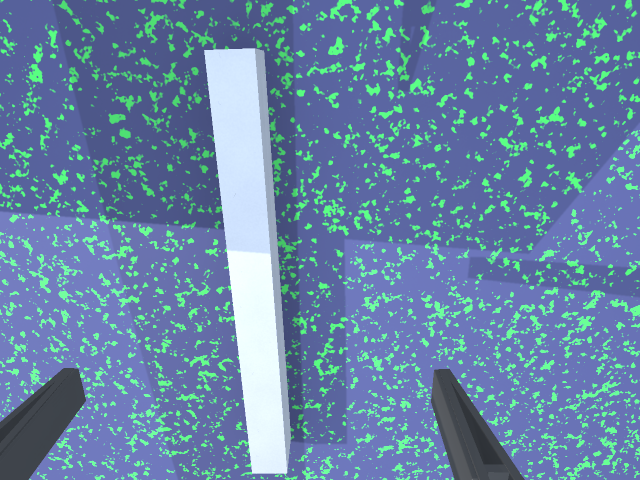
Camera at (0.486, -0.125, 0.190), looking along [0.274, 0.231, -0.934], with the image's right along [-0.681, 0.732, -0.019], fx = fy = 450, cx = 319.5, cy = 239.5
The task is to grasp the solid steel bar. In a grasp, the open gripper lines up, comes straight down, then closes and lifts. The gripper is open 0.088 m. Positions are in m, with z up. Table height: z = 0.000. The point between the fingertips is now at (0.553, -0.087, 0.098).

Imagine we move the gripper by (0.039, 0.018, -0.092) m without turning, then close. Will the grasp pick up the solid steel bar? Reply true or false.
true

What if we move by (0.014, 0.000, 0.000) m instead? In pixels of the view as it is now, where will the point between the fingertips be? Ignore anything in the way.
(220, 417)

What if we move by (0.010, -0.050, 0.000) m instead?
(62, 287)

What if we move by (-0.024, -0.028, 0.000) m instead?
(229, 251)

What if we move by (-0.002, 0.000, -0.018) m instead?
(269, 339)

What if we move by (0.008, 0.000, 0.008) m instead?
(228, 427)

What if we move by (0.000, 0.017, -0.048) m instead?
(312, 323)
